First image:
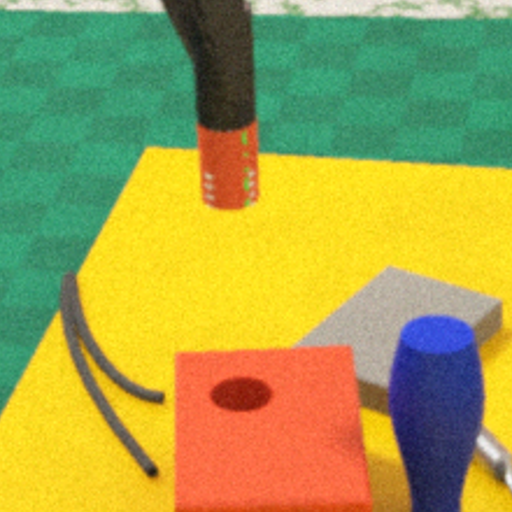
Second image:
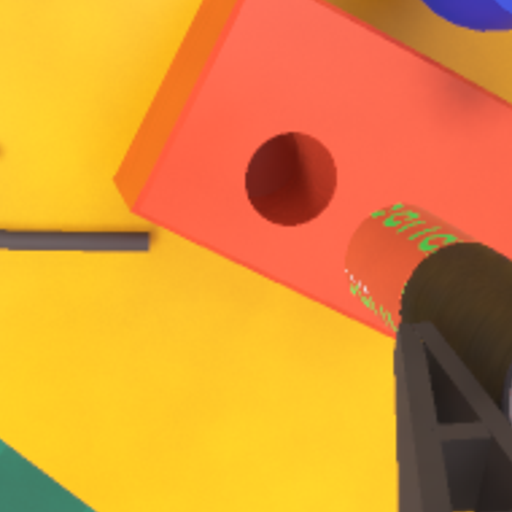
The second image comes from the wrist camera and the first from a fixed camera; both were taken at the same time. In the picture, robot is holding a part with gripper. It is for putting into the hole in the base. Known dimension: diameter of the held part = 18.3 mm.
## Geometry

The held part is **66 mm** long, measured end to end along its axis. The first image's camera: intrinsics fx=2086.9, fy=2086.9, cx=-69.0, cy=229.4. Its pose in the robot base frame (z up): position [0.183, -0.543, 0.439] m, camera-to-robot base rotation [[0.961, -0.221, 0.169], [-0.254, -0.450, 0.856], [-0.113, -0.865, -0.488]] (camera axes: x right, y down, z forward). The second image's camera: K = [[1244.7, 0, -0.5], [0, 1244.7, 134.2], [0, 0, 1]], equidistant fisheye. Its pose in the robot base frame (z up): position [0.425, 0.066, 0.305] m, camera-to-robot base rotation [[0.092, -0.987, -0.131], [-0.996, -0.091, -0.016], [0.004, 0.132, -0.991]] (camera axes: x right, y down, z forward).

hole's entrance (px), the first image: [241, 394]
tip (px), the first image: [230, 197]
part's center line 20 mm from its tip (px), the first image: [227, 141]
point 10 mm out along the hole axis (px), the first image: [240, 369]
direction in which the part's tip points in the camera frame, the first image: [0.12, 0.86, 0.49]
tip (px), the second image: [398, 259]
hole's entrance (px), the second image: [291, 179]
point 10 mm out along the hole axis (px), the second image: [302, 187]
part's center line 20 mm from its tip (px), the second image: [441, 291]
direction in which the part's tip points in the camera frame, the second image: [-0.01, -0.14, 0.99]
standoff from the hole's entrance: 74.8 mm
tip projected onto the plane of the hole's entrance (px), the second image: [291, 181]
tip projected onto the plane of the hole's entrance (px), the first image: [240, 394]
